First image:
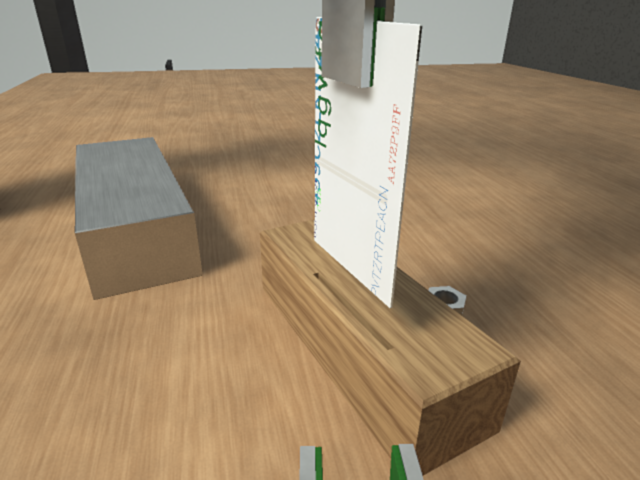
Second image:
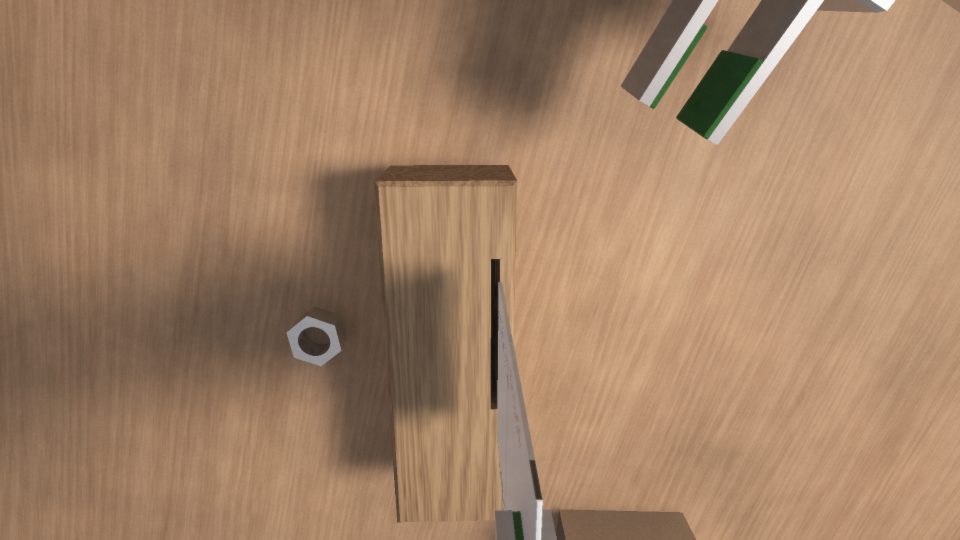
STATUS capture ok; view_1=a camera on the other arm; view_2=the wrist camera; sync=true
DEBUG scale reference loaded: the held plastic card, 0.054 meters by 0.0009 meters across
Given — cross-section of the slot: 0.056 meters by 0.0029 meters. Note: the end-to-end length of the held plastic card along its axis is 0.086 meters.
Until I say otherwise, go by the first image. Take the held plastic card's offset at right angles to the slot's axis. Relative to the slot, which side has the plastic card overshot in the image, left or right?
Left
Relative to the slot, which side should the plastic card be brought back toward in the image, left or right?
Right
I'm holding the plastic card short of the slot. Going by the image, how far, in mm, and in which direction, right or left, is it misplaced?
0.7 mm, left
